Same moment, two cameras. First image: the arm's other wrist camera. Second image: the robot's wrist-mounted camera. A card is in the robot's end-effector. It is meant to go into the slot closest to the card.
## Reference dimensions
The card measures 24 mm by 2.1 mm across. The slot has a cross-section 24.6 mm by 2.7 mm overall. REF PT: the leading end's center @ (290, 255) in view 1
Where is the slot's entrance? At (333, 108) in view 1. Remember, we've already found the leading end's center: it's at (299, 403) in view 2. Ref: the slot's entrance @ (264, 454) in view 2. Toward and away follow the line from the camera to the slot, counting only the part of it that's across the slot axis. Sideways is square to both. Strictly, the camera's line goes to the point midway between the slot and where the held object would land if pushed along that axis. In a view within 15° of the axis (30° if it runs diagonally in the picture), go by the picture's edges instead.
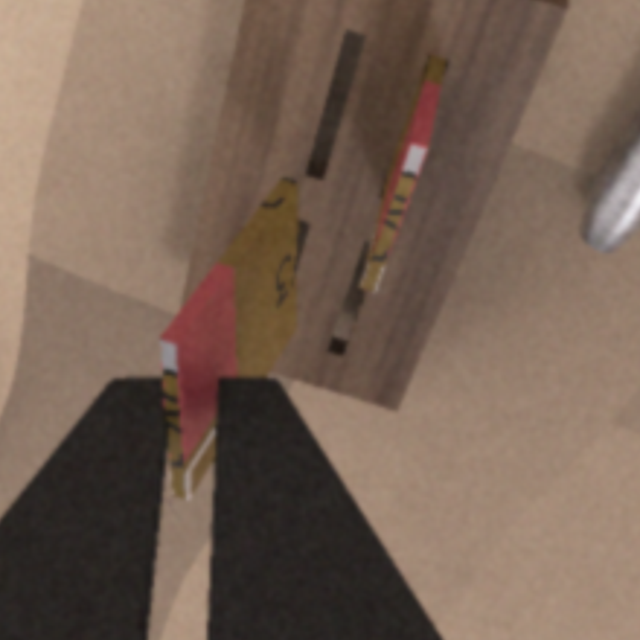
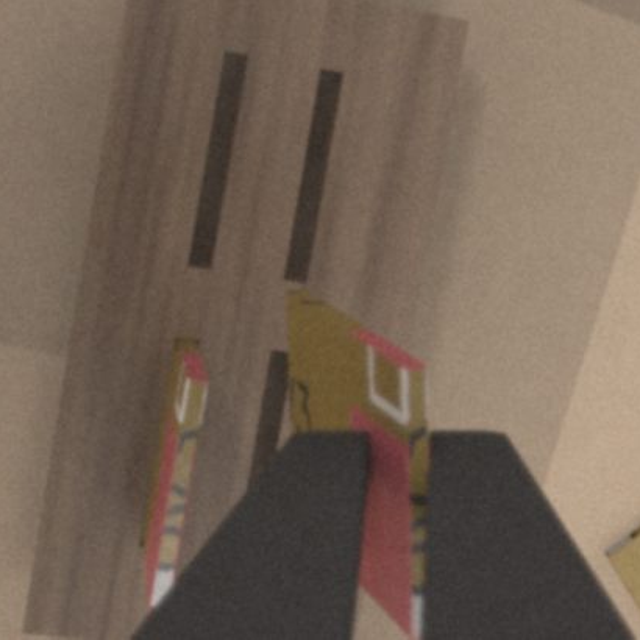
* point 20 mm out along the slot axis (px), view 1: (303, 199)
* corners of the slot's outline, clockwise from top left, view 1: (345, 29), (366, 35), (323, 181), (304, 175)
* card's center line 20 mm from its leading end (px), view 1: (222, 354)
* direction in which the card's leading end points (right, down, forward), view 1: [0.41, -0.53, 0.74]
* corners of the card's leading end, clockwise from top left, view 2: (285, 291), (304, 288), (312, 511), (293, 514)
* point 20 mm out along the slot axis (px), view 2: (285, 507)
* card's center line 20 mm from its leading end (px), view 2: (368, 461)
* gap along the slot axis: 19 mm
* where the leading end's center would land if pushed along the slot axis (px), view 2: (278, 364)
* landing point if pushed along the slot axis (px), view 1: (318, 170)

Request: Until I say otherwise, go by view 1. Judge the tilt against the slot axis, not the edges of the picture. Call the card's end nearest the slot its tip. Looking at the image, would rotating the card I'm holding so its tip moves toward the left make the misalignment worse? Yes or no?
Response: No

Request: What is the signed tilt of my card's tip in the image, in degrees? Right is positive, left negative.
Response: 11°

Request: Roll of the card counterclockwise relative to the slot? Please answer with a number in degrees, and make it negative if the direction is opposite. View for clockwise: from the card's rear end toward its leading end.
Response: 13

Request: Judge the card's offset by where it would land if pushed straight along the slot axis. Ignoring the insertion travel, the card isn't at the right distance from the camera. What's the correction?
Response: Bring it closer to the camera.
